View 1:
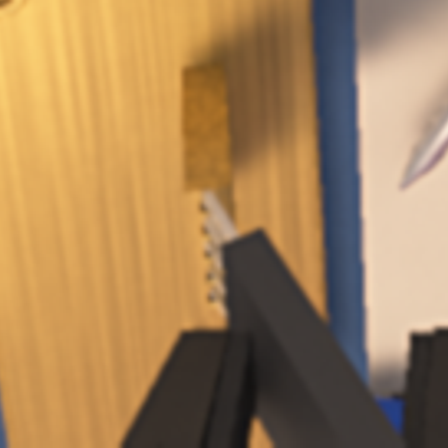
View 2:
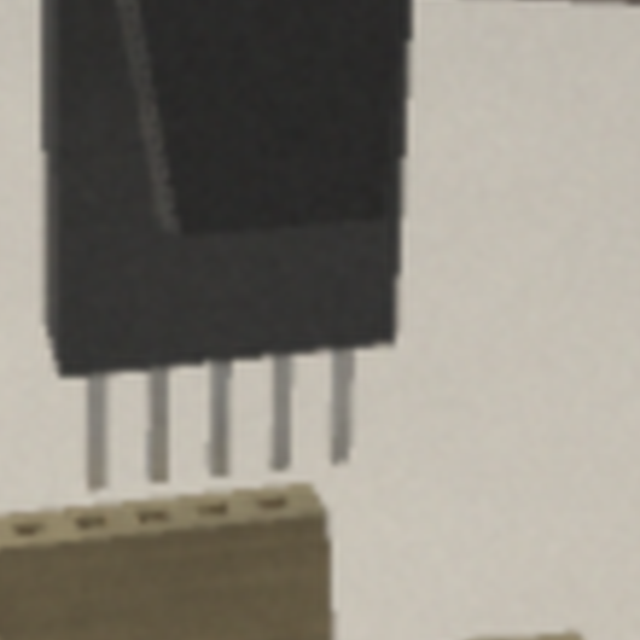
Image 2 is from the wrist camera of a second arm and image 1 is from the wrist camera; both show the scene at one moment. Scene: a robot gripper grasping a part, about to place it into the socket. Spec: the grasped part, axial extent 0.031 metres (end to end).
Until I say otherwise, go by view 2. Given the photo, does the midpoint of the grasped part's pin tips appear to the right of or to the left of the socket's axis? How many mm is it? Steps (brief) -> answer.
Tip at [218, 470], socket at [152, 515]
Gap along the axis ≈ 1.6 mm
Pushed straight in, it lands at [220, 507]
Its miss has a component of 67.5 px to the right
Scale that way ≈ 24.32 px/mm
Offset = 67.5 / 24.32 = 2.8 mm
So: right, 2.8 mm
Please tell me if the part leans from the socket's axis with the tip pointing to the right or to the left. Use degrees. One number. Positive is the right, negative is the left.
-3
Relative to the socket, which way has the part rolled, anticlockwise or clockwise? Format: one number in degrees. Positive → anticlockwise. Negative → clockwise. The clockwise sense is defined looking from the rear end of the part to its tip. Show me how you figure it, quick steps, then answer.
Across its tip, its midline runs from [86, 485] to [348, 456]
Matched to the socket, that would run from [86, 485] to [348, 456]
So it's rolled about 0°
So: 0
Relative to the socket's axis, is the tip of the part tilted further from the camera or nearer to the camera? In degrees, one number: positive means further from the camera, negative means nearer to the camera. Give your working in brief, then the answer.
If it were straight, the part would be seen about 70° from end-on
It's seen about 49° from end-on
Its rear end leans 70 - 49 = 21° nearer to the camera, so its tip points further from the camera
So: 21
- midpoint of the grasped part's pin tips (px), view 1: [210, 242]
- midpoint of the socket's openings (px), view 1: [212, 254]
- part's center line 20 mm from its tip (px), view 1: [315, 414]
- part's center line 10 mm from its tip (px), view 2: [221, 280]
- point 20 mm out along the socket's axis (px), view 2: [127, 45]
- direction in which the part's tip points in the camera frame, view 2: [-0.09, 0.74, 0.67]
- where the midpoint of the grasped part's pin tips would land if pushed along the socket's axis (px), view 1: [210, 228]
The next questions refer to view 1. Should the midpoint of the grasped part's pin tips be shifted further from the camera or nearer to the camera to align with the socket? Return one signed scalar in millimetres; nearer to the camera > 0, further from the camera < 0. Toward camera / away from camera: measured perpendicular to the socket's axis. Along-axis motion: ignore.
-2.8
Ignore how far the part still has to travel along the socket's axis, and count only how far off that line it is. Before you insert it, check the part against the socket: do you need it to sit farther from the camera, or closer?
Farther
